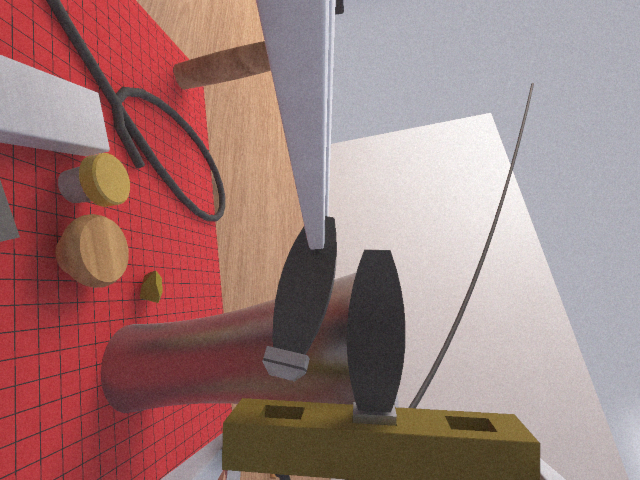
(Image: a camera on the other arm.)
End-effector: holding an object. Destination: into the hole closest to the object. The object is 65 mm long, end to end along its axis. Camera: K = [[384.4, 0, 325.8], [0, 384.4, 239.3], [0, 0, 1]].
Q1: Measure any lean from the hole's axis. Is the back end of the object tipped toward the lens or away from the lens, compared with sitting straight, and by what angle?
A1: Away from the lens, 21°

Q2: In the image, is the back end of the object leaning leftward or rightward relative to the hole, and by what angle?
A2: Rightward, 14°

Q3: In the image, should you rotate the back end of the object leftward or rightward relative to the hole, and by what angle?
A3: Leftward, 14°

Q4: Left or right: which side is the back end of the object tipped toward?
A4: Right

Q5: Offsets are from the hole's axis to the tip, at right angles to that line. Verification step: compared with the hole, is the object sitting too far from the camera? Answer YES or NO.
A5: NO

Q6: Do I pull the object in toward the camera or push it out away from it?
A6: Push it out away from the camera, 2 mm.
